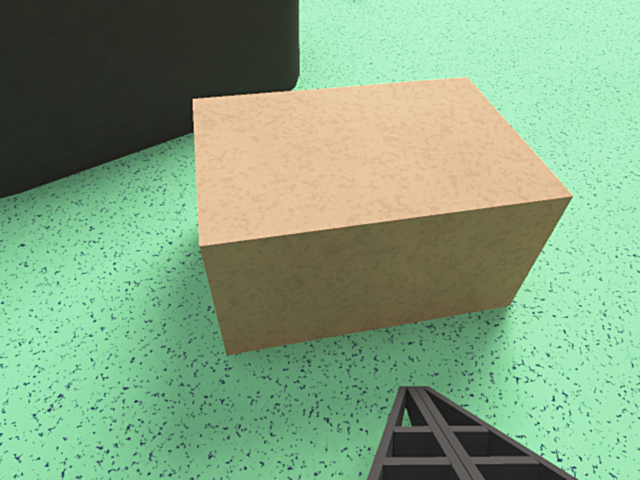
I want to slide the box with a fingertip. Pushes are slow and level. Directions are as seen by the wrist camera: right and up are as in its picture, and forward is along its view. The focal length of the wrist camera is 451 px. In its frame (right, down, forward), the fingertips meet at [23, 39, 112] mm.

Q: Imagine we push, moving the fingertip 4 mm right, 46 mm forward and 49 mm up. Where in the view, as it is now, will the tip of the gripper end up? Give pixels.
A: [397, 209]

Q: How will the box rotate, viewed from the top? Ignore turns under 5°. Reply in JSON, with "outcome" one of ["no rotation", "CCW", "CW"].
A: {"outcome": "CCW"}
